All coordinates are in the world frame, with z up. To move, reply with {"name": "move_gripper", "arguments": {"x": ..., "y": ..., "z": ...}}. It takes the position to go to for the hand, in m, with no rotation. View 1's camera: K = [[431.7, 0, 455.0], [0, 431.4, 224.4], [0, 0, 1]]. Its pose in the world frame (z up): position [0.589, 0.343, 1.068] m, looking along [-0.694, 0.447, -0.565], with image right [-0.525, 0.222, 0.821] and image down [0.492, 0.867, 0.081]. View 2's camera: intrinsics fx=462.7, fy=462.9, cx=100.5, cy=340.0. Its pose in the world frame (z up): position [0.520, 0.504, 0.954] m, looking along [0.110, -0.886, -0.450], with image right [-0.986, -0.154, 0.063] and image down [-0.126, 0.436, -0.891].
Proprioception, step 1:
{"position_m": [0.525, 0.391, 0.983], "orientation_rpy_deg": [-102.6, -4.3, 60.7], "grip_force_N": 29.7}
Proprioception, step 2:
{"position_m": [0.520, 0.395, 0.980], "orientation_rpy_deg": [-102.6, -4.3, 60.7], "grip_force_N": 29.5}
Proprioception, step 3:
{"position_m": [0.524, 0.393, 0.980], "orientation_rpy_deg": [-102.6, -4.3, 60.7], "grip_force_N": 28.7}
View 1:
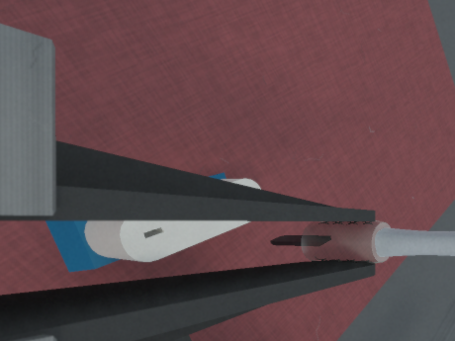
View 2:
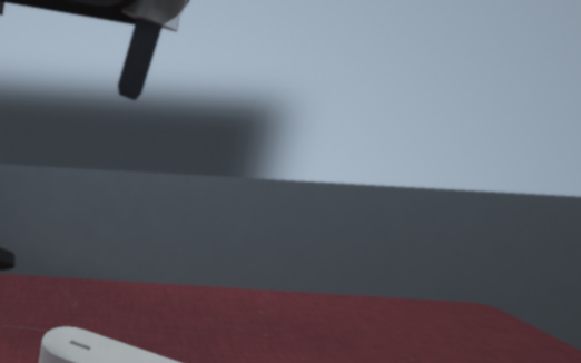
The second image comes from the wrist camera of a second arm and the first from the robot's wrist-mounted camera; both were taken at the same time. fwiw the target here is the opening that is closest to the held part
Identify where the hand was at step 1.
[0.525, 0.391, 0.983]
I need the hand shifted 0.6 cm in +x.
{"name": "move_gripper", "arguments": {"x": 0.530, "y": 0.393, "z": 0.980}}
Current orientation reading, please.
[-102.6, -4.3, 60.7]
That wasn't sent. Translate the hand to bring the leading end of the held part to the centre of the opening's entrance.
{"name": "move_gripper", "arguments": {"x": 0.532, "y": 0.393, "z": 0.918}}
